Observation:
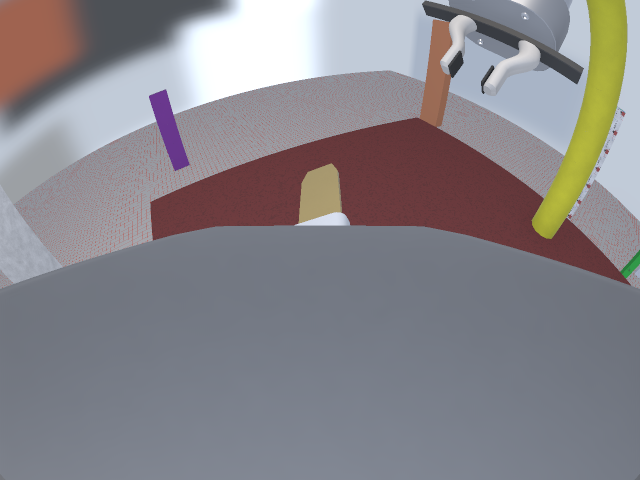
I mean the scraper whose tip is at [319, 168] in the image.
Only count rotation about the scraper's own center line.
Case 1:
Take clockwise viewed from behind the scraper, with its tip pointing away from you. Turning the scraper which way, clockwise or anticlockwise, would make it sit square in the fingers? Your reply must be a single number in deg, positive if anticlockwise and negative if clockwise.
-24
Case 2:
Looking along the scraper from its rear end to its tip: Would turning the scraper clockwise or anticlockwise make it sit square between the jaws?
Clockwise
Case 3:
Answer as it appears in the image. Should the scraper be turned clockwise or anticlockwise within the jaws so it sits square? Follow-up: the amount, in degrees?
Clockwise, 24°
